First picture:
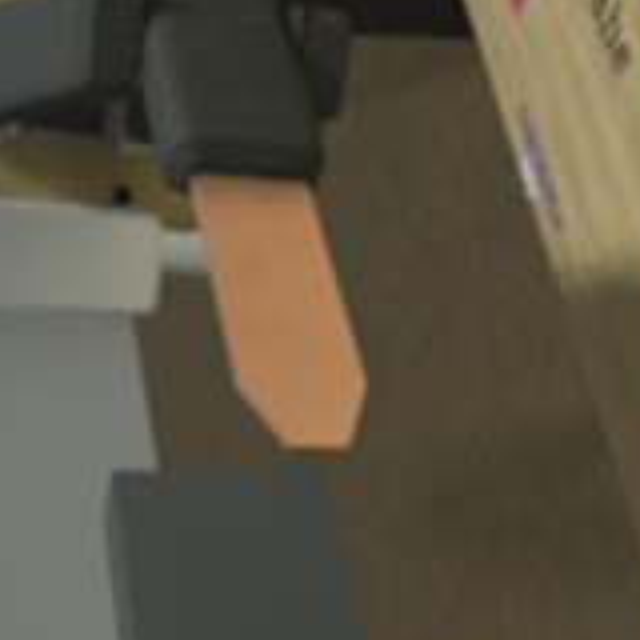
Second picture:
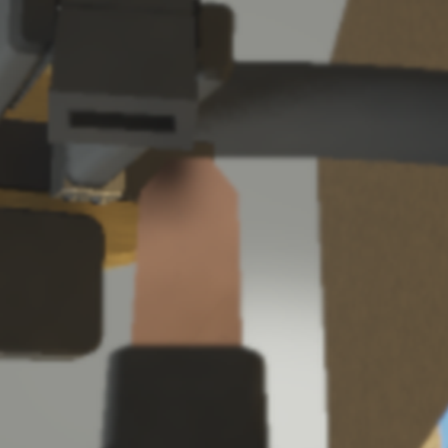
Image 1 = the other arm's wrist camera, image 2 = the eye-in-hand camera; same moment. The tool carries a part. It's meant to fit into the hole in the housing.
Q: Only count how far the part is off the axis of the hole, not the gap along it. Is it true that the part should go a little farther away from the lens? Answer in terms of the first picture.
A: Yes
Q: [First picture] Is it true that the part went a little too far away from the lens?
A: No
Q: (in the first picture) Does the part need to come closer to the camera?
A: No.
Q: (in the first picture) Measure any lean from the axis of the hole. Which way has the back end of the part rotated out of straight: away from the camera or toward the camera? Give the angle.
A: Toward the camera, 3.3°
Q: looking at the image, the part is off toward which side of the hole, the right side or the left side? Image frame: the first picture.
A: the right side
